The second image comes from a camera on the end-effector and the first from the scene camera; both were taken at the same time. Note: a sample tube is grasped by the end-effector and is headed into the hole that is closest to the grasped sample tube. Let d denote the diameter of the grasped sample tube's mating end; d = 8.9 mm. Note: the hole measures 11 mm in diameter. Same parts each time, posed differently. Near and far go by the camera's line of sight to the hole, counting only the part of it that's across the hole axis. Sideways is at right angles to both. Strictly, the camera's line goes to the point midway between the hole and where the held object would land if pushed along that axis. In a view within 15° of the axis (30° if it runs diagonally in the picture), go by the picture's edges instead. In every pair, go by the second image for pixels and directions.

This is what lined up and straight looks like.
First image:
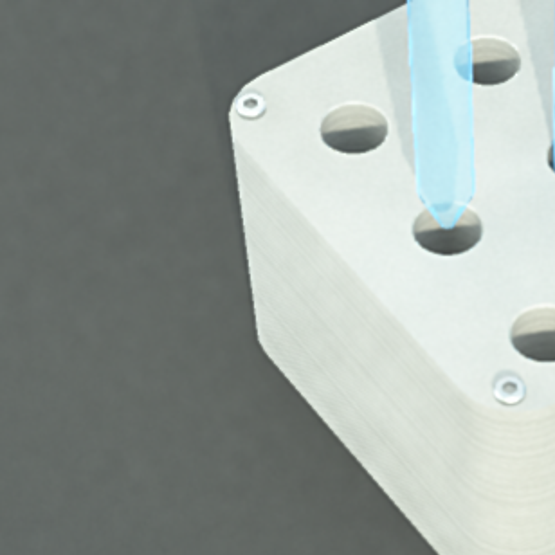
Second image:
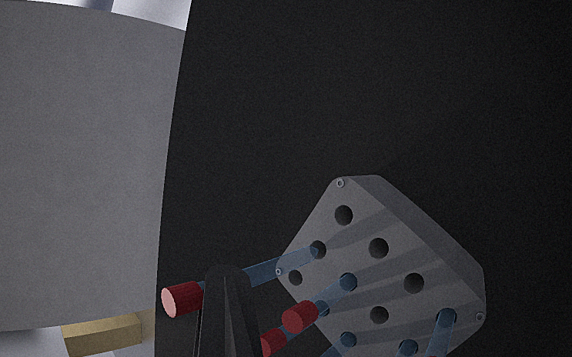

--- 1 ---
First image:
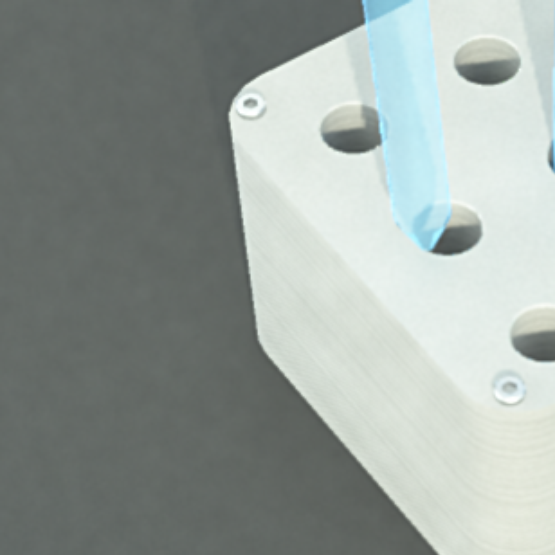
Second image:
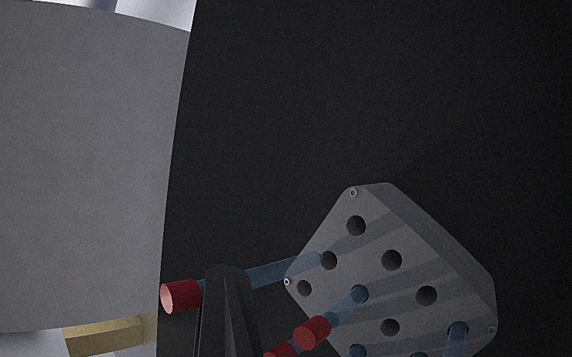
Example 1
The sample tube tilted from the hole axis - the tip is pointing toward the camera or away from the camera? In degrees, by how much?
Toward, 1 degree

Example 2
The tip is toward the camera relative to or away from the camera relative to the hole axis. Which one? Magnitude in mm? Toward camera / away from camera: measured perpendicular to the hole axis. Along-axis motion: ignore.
Away, 3 mm

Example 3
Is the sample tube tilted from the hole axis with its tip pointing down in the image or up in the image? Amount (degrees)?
Down, 3 degrees

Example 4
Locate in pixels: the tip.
(321, 256)

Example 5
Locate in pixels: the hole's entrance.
(328, 260)

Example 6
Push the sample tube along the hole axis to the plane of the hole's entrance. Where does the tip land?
(321, 256)

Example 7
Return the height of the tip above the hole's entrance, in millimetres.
0 mm

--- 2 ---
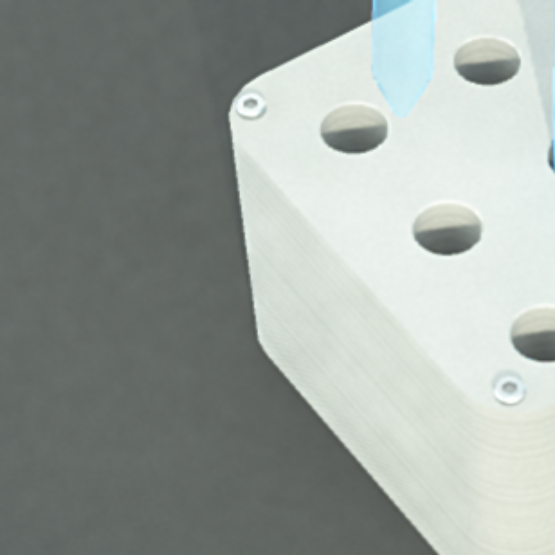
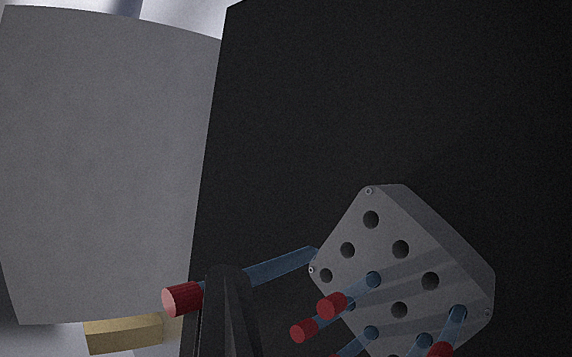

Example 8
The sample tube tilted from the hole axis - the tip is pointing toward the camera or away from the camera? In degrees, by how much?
Away, 5 degrees

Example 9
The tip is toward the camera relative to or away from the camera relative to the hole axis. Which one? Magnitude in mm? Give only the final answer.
Away, 1 mm

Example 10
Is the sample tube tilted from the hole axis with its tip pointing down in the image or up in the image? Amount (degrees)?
Up, 4 degrees

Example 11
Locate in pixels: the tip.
(317, 250)

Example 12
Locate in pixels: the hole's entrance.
(347, 250)

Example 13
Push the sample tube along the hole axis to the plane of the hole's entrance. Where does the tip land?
(342, 241)

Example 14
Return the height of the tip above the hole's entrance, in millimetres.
28 mm

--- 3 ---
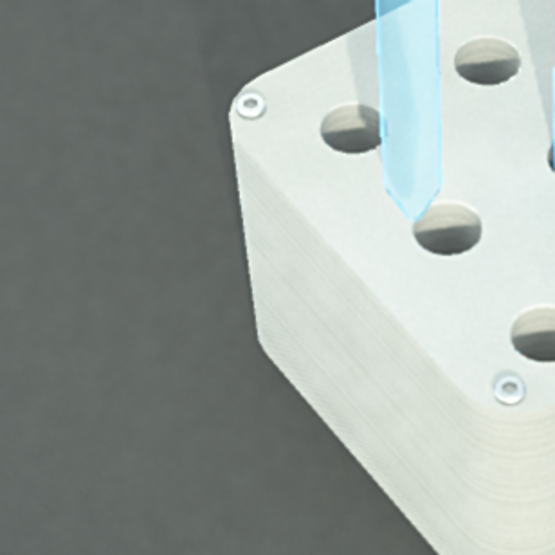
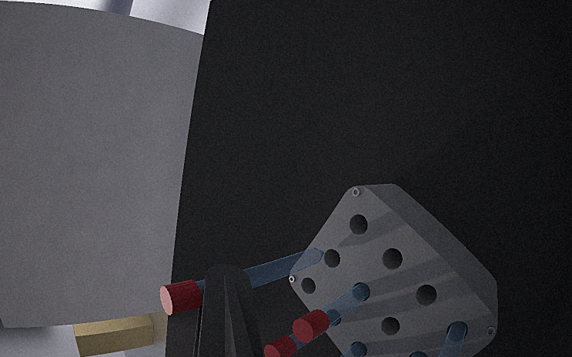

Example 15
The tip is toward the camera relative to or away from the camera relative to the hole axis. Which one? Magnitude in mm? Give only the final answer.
Away, 1 mm

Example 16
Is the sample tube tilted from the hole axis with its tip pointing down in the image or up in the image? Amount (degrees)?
Up, 1 degree

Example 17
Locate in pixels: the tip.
(322, 252)

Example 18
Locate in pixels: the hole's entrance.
(331, 258)

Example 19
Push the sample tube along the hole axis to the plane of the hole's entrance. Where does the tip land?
(327, 250)

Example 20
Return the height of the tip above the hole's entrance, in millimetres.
5 mm
